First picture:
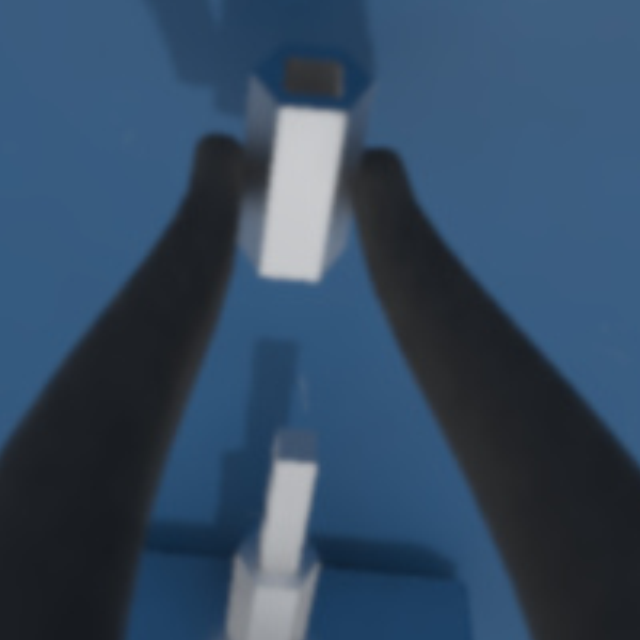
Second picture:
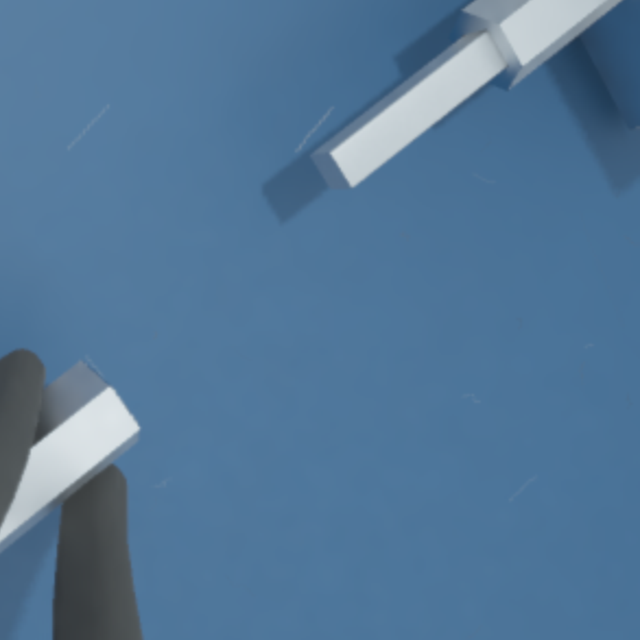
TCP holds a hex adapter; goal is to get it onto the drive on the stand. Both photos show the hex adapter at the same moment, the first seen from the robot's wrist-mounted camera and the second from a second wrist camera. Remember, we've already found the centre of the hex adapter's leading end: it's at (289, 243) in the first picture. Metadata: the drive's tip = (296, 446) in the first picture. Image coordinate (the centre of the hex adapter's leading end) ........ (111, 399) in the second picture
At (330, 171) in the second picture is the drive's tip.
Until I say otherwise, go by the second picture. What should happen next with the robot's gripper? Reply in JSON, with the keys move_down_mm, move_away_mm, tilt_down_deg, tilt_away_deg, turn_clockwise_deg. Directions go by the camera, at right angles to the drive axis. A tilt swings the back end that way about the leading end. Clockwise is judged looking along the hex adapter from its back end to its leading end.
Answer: {"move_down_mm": -6.3, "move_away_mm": 1.1, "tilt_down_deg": 0, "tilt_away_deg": 0, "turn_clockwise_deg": 0}
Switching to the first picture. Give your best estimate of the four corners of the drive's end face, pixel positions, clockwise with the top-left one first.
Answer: (276, 427), (317, 431), (317, 465), (276, 461)
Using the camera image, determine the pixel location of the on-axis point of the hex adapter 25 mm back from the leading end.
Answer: (311, 93)
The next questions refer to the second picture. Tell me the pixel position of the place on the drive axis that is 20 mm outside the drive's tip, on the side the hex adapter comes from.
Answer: (227, 251)
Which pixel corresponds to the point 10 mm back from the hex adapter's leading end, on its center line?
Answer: (55, 444)
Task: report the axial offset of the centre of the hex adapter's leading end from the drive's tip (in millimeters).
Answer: 46.7 mm
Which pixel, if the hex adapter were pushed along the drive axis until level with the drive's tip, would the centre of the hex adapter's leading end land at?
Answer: (360, 202)
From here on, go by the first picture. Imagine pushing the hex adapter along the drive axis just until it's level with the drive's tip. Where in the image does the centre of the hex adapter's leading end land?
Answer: (259, 458)
